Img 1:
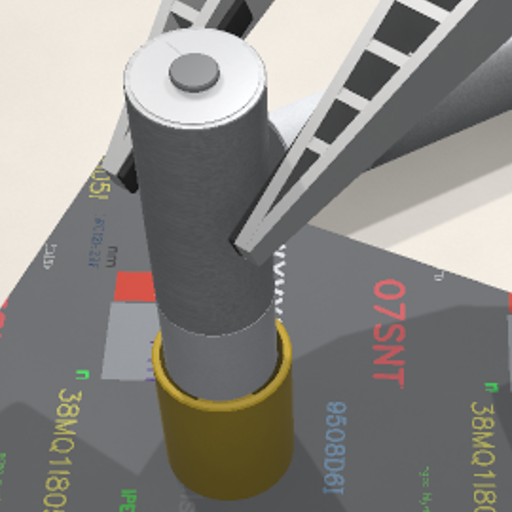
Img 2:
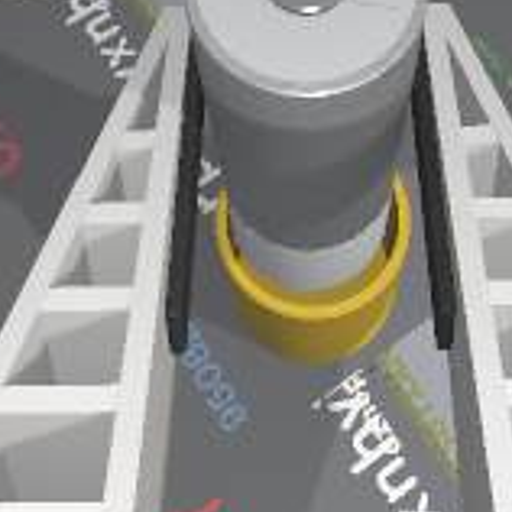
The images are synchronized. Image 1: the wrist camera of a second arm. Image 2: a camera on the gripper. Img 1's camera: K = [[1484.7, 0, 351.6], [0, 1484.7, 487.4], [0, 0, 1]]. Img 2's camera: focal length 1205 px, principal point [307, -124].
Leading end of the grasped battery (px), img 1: [221, 355]
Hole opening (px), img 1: [221, 352]
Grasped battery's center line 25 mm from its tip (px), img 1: [213, 270]
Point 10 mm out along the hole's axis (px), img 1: [218, 319]
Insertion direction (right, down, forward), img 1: [-0.02, 0.51, 0.86]
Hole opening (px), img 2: [312, 216]
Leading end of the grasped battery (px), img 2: [308, 210]
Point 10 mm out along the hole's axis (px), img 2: [312, 194]
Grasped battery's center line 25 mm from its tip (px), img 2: [308, 150]
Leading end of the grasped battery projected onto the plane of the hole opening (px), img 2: [308, 210]
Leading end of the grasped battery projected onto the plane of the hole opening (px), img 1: [221, 356]
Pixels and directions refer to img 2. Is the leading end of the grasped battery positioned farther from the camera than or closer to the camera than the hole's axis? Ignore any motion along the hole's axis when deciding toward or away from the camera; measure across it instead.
Farther
